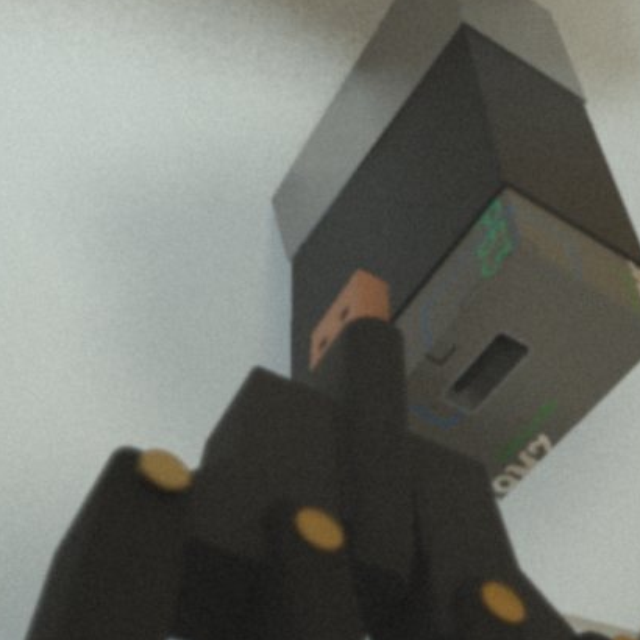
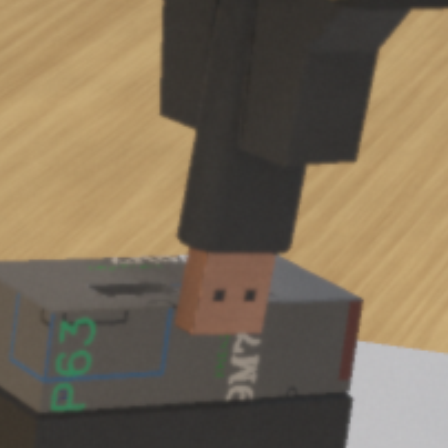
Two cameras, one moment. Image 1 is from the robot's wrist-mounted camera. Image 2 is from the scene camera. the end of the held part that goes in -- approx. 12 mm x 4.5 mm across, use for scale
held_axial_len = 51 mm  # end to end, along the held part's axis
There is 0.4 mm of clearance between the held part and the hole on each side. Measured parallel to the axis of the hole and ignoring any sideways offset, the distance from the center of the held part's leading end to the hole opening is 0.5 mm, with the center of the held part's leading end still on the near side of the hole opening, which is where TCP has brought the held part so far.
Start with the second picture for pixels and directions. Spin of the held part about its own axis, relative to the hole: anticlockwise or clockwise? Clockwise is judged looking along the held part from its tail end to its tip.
anticlockwise
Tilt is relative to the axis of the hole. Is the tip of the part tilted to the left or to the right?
The tip is tilted to the left.
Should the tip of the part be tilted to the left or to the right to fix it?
The tip should be tilted to the right.
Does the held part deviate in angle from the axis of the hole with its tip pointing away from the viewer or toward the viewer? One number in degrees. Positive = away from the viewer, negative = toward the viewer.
-1
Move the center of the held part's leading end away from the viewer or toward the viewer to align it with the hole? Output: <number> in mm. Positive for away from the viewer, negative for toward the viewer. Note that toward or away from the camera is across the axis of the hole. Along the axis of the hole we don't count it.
17.2
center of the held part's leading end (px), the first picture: (349, 309)
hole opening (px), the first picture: (486, 372)
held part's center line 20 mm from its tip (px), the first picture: (348, 410)
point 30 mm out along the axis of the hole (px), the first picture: (515, 528)
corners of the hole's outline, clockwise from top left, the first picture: (500, 330), (532, 348), (472, 413), (441, 396)
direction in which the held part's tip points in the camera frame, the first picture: [0.05, -0.66, 0.75]
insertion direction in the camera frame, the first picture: [0.02, -0.63, 0.77]
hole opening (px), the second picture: (133, 289)
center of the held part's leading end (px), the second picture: (217, 330)
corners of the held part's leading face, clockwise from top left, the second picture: (173, 325), (242, 324), (261, 334), (192, 335)
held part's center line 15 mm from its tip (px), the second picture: (237, 225)
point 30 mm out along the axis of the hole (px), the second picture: (160, 85)
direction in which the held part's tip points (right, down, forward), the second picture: [-0.20, 0.96, 0.20]
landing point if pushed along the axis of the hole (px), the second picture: (217, 333)
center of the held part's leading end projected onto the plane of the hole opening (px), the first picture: (349, 307)
